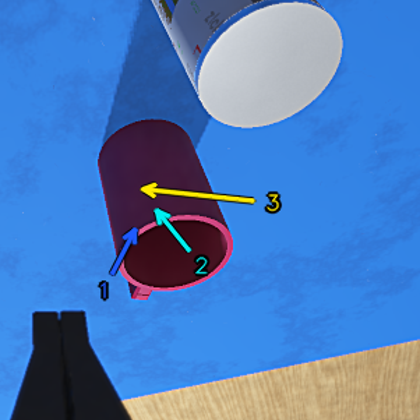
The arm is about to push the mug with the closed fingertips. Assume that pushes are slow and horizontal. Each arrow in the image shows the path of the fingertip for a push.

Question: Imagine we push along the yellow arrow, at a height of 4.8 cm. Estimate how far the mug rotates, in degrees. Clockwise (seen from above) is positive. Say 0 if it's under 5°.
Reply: -33
